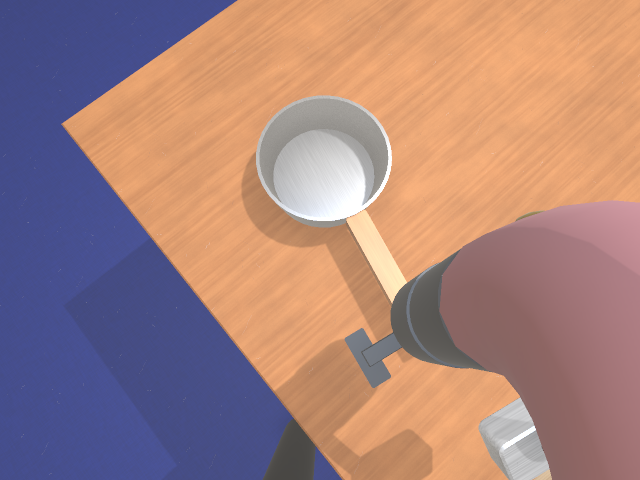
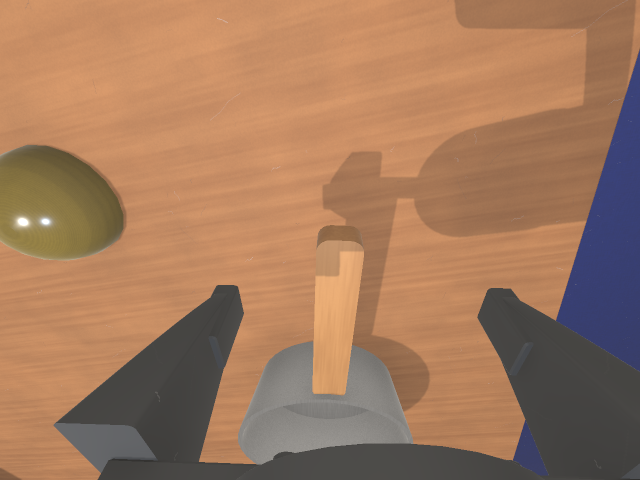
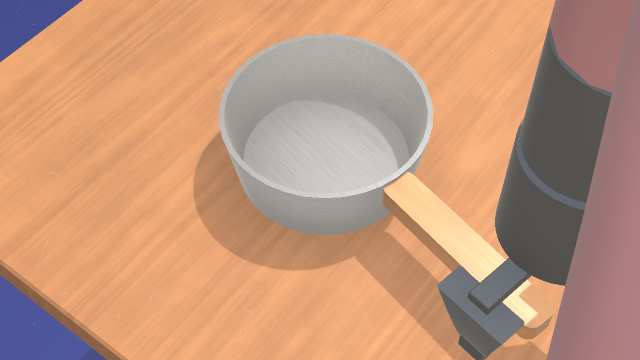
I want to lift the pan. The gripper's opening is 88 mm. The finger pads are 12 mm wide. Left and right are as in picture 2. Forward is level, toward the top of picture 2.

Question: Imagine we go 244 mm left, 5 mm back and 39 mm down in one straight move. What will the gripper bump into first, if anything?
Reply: Nothing
